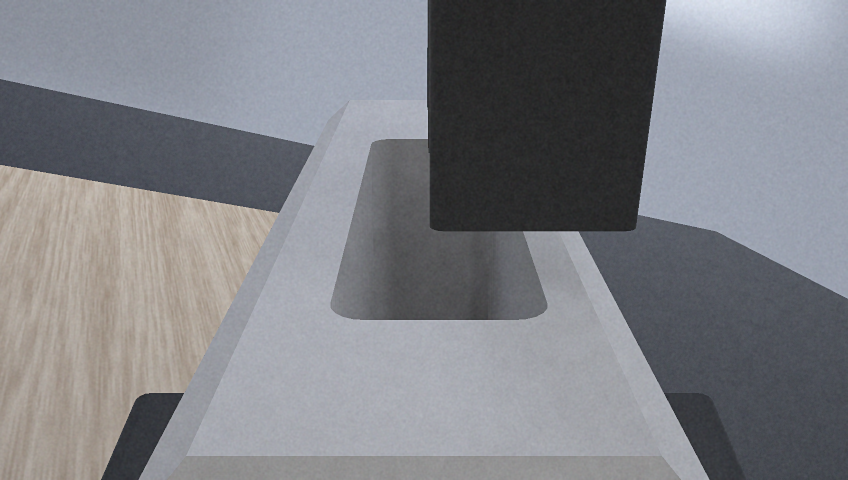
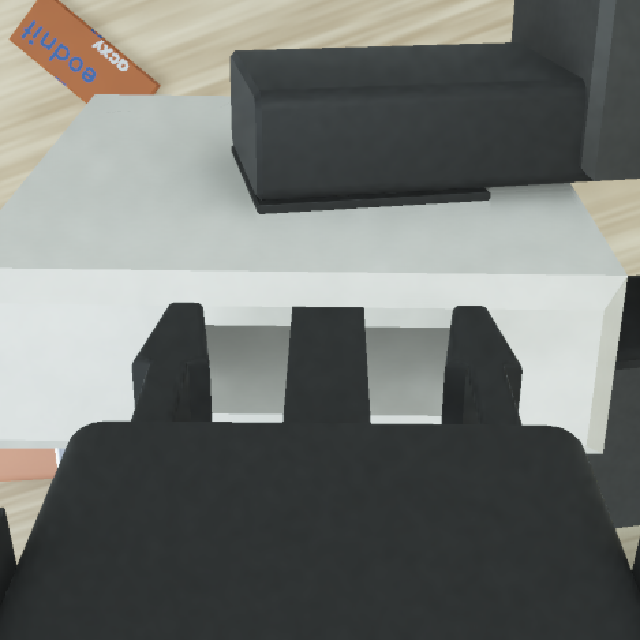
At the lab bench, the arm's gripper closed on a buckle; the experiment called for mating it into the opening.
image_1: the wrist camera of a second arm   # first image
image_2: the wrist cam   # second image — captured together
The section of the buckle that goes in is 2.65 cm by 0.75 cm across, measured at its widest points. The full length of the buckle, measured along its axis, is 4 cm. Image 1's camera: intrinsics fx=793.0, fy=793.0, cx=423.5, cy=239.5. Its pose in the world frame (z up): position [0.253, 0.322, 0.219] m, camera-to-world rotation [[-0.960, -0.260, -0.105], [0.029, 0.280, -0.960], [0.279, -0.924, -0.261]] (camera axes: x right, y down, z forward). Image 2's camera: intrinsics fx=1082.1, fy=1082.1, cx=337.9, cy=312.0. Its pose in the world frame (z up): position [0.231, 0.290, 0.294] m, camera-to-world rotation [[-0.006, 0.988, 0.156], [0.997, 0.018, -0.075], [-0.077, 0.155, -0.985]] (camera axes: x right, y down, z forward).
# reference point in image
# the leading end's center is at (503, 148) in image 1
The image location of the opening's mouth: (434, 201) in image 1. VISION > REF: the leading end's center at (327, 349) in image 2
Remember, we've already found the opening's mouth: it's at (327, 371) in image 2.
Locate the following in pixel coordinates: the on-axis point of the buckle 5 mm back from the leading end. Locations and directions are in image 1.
(507, 46)
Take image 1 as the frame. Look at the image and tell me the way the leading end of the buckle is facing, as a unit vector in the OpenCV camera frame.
[0.00, 0.93, 0.36]
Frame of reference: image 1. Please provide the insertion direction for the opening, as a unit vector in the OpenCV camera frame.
[0.00, 0.93, 0.36]
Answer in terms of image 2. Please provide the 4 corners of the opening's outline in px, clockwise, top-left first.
(155, 324), (501, 328), (493, 416), (160, 413)
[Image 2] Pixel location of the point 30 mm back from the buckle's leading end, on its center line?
(324, 619)
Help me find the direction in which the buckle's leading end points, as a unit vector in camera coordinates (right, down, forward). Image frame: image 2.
[0.00, -0.43, 0.90]
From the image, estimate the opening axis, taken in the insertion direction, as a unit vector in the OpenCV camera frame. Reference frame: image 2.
[0.00, -0.43, 0.90]
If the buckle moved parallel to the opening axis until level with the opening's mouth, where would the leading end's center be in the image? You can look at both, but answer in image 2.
(327, 333)
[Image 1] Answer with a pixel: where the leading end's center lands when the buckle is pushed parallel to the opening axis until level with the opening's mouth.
(501, 200)
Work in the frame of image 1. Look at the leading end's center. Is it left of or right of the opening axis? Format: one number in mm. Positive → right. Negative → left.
+3.4
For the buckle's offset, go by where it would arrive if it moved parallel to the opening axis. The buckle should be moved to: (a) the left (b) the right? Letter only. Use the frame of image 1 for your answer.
a
